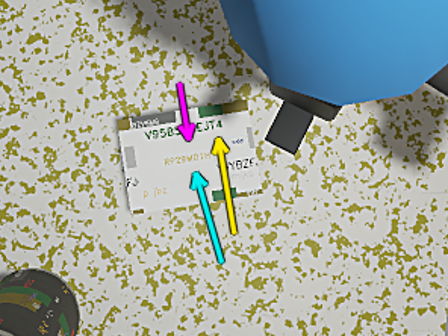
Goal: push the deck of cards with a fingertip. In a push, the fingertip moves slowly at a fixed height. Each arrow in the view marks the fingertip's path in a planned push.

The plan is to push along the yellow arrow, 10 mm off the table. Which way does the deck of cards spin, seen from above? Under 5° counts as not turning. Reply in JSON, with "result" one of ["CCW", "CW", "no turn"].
{"result": "CCW"}

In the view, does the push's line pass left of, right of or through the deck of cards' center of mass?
Right of it

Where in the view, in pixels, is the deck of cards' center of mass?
(188, 155)

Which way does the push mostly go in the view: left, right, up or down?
up
